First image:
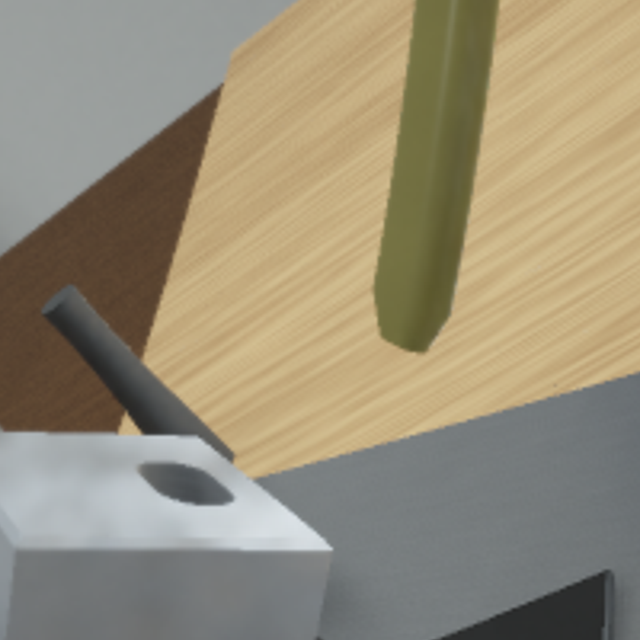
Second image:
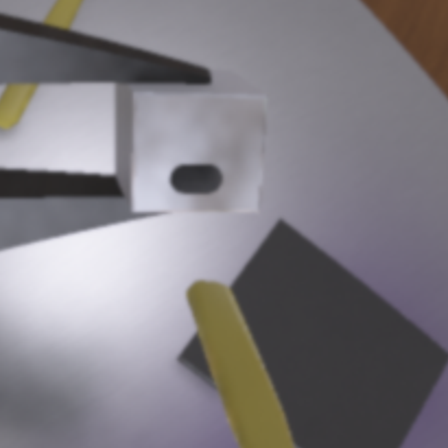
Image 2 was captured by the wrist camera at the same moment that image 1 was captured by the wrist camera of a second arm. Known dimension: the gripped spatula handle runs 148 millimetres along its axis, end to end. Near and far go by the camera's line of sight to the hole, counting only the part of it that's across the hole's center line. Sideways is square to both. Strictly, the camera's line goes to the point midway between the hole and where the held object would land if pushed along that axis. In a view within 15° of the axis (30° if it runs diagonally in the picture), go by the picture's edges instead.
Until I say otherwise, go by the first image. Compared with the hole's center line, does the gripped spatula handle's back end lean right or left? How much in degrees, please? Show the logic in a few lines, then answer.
Leading end at [403, 344]
30 mm back along its center line: [454, 19]
If it were straight, that would be at [435, 15]
The difference has a component of 19.1 px right
At about 10.92 px/mm, that's 19.1 / 10.92 = 1.7 mm
Its back end leans asin(1.7 / 30) = 3° that way, so its leading end points left
Answer: Right, 3°

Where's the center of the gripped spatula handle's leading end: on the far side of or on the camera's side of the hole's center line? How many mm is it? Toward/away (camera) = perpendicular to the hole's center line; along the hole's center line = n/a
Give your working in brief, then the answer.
The first image: leading end at [403, 344], hole at [184, 482]
The second image: leading end at [205, 286], hole at [196, 178]
Let g be the gap along the axis, d the offset away from the first image's camera, and s the offset to the right in the first image
s ≈ 18.3 mm
In the first image it looks 15.6 mm out along the axis: 0.96 g + 0.29 d - 0.02 s = 15.6
In the second image it looks 20.6 mm out along the axis: 0.32 g + 0.86 d + 0.4 s = 20.6
Solving: g = 13.5 mm, d = 10.4 mm
Answer: Far side, 10.4 mm
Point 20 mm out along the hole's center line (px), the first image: [209, 260]
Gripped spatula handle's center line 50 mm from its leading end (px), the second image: [251, 404]
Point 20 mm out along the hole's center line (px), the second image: [214, 204]
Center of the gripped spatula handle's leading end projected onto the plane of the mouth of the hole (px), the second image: [194, 265]
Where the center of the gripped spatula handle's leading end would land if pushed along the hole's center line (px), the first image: [380, 485]

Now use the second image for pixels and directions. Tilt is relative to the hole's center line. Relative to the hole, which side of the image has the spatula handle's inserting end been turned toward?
Right

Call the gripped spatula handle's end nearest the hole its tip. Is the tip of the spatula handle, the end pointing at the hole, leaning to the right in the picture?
Yes
